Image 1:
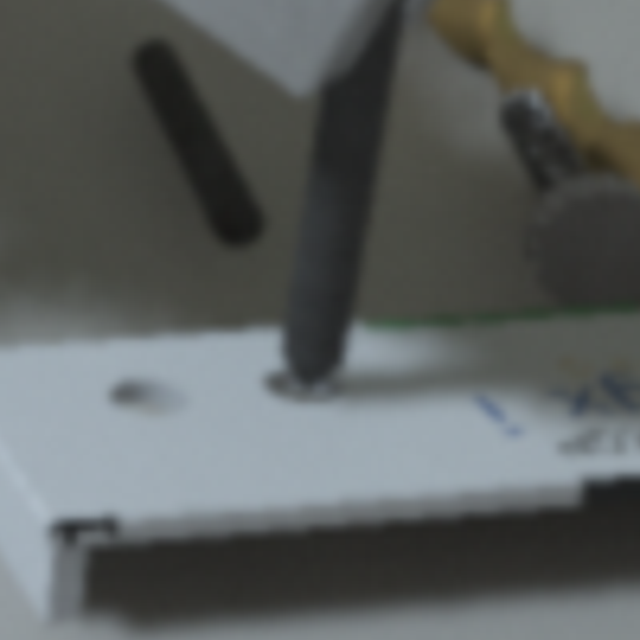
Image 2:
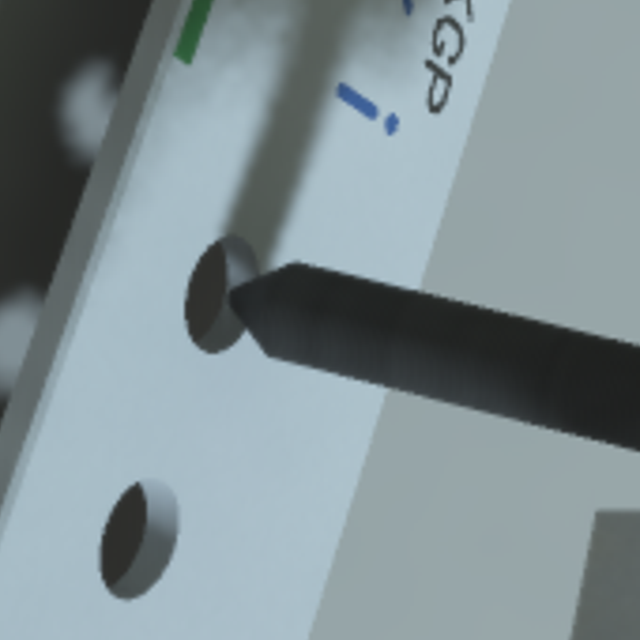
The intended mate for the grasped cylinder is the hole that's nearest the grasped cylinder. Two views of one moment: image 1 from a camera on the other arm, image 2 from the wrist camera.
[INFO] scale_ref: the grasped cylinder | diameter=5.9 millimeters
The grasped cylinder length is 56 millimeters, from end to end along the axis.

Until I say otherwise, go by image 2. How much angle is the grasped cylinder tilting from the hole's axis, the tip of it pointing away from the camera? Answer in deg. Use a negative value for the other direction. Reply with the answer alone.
-7
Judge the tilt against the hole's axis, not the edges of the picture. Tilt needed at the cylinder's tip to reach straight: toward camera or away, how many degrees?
Away, 7°
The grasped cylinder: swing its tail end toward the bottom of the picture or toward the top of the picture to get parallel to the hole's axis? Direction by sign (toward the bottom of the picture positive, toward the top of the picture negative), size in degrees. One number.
-3
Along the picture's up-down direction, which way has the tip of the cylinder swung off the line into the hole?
Upward
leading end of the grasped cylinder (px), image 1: (307, 386)
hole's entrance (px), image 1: (302, 385)
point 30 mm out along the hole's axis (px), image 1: (343, 77)
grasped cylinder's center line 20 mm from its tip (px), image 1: (338, 197)
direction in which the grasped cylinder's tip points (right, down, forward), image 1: [-0.01, 0.85, 0.53]
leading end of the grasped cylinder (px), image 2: (232, 296)
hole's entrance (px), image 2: (222, 294)
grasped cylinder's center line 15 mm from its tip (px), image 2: (459, 353)
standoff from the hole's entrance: 0.2 mm
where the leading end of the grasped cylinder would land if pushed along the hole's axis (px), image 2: (229, 296)
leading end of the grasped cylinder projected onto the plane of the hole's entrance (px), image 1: (307, 389)
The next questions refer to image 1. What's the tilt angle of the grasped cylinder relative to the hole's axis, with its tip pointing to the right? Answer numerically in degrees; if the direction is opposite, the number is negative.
-2
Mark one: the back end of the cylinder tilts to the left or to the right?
right
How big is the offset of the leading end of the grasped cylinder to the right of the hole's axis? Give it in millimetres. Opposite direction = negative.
+0.4
